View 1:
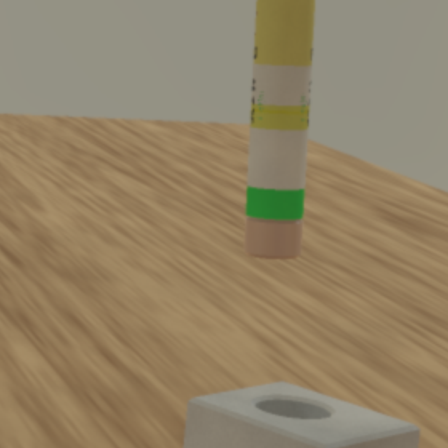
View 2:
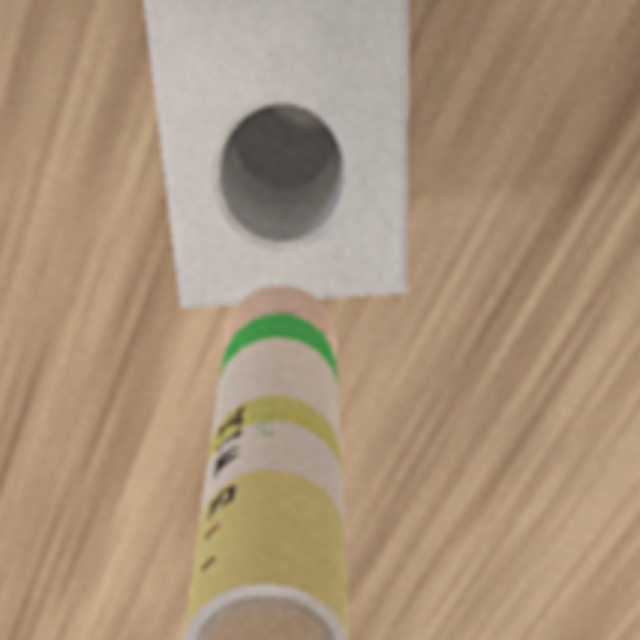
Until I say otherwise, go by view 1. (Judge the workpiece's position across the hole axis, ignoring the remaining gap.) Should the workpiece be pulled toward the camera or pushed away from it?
pulled
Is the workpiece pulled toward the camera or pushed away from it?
pushed
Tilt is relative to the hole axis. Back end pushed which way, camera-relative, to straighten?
Toward the camera.
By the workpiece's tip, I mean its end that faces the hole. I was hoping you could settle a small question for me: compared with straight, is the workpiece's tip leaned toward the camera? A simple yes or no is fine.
Yes
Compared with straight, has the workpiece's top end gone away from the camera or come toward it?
Away
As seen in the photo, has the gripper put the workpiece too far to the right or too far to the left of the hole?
It has put it too far to the left.
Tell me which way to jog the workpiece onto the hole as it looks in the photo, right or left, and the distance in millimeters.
Right, 9 millimeters
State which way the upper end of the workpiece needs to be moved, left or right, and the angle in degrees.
Right, 3 degrees
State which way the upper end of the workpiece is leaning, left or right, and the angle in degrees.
Left, 3 degrees
